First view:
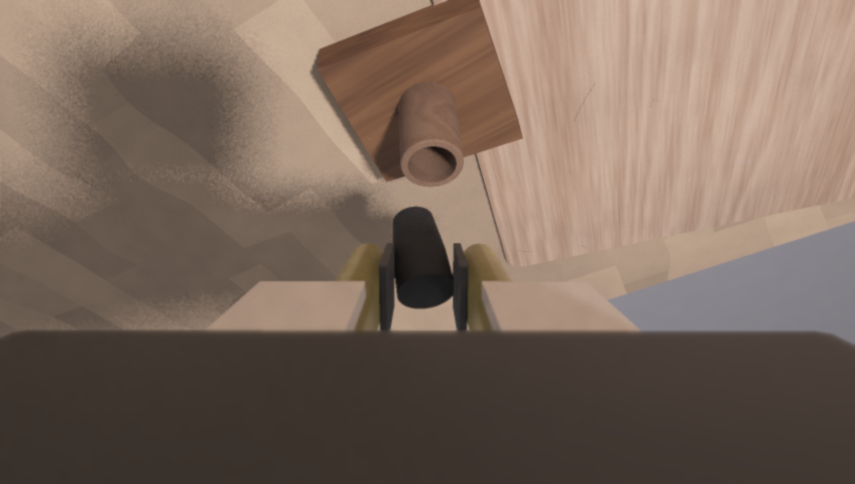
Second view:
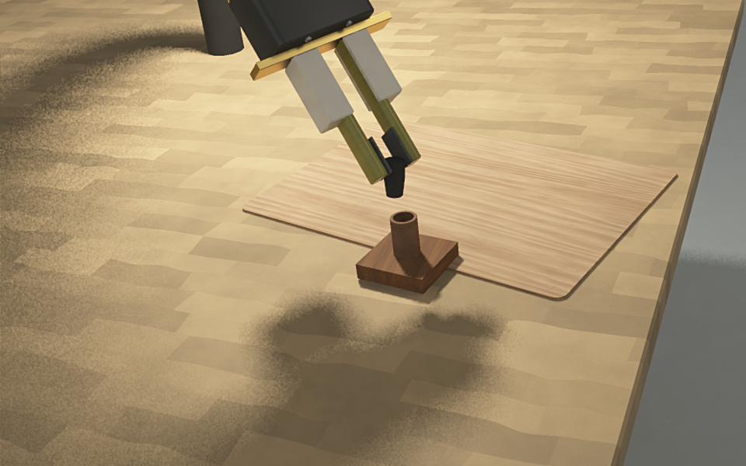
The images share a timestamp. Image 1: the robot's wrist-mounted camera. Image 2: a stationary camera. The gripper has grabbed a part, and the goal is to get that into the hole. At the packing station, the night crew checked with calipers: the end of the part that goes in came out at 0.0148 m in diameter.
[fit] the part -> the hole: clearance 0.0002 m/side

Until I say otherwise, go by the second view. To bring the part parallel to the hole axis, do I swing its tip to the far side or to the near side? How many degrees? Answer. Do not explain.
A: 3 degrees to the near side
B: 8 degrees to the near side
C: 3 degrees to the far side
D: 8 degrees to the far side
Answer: C
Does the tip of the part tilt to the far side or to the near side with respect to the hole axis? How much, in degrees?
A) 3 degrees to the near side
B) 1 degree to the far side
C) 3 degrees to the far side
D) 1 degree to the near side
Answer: A
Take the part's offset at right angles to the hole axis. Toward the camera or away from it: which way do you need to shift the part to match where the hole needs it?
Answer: Away
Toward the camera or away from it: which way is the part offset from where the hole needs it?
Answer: Toward
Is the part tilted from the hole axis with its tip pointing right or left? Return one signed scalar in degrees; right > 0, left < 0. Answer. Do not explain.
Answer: -5
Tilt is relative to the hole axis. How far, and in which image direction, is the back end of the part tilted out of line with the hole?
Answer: 5° to the right
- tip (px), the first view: (413, 220)
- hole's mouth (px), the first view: (432, 165)
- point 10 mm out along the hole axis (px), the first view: (434, 187)
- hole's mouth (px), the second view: (403, 217)
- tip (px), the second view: (394, 194)
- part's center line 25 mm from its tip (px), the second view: (394, 161)
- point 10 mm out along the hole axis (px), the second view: (402, 204)
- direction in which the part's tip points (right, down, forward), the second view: [0.03, 0.90, 0.44]
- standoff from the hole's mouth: 21 mm
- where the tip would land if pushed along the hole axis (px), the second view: (397, 221)
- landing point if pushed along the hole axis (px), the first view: (410, 170)
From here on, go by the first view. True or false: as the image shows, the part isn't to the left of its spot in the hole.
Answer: False
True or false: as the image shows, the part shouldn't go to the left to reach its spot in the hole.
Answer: True
